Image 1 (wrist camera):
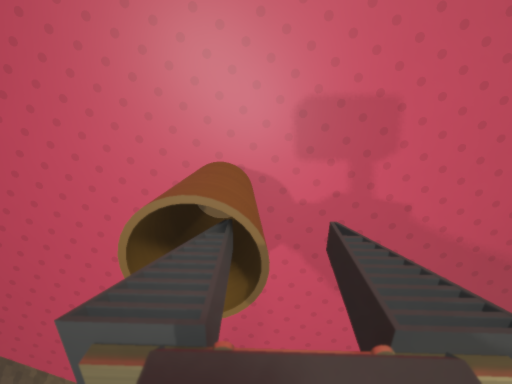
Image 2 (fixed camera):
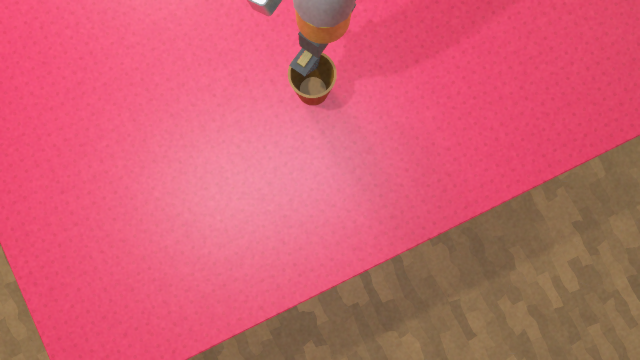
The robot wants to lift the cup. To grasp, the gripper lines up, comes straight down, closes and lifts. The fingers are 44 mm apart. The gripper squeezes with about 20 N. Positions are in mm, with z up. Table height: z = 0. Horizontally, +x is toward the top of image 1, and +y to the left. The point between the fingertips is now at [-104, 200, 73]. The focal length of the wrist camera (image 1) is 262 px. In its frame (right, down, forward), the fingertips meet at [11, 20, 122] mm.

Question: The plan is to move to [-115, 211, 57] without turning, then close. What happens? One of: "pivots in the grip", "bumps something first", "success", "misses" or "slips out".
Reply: success
